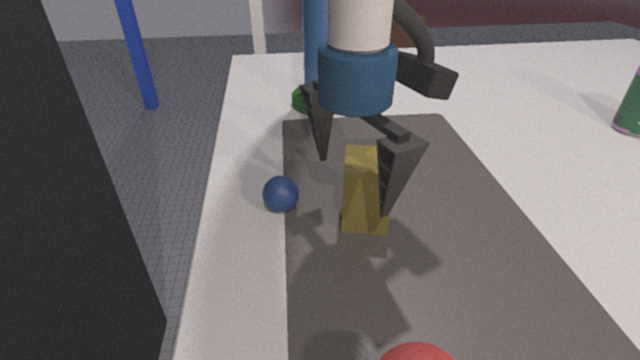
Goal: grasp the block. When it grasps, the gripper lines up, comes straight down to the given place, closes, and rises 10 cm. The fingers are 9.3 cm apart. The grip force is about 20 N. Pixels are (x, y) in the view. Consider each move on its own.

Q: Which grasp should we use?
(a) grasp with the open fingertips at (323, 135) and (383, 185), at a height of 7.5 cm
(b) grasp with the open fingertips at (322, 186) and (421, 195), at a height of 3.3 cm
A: (b)

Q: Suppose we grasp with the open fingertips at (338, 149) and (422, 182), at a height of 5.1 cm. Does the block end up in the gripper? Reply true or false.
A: false

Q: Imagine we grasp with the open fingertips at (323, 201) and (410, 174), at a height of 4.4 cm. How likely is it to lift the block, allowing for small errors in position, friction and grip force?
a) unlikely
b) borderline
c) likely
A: c

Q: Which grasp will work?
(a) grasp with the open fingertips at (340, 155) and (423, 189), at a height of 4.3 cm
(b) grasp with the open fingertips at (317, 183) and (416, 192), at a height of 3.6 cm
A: (b)

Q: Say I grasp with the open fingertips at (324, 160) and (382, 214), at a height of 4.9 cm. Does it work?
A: No

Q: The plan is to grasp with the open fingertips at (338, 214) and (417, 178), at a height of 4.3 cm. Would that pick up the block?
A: No.
